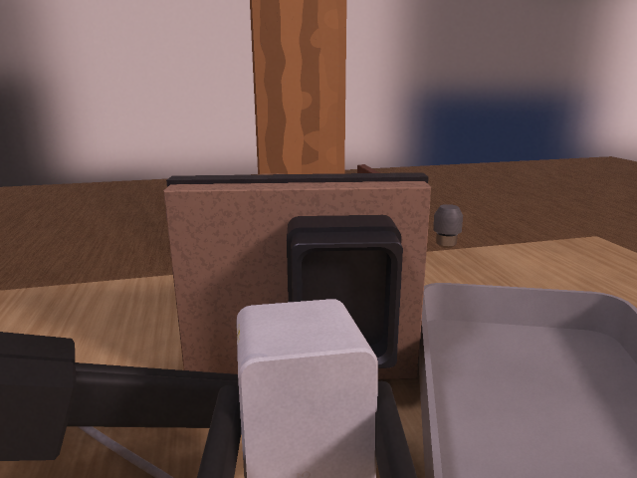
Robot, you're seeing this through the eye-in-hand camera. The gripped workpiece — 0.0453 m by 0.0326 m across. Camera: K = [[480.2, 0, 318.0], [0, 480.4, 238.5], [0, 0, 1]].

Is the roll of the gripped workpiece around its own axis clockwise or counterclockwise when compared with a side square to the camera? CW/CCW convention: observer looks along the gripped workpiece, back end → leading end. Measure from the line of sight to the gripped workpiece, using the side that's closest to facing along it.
Clockwise
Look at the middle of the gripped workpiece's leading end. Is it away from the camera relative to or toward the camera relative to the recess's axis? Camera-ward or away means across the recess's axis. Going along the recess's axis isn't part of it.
Toward
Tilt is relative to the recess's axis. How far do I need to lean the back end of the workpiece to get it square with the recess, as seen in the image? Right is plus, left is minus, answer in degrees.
-8.5°
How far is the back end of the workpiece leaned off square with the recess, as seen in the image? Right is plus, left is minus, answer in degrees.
8.5°
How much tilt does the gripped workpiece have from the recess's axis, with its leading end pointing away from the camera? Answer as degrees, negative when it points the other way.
5.1
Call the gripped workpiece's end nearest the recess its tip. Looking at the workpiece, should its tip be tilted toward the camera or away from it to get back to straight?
toward
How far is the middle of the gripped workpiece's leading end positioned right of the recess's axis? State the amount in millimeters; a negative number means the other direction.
-19.8
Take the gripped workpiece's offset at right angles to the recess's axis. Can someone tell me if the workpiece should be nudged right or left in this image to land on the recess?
It should be nudged right.
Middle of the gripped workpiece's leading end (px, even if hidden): [293, 371]
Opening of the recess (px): [346, 309]
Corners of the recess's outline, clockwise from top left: [301, 253], [393, 251], [387, 360], [303, 362]
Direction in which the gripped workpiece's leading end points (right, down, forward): [-0.18, -0.23, 0.96]
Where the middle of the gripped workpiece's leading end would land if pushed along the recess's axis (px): [294, 309]
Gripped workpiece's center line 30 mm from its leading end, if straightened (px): [292, 442]
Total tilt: 9.8°
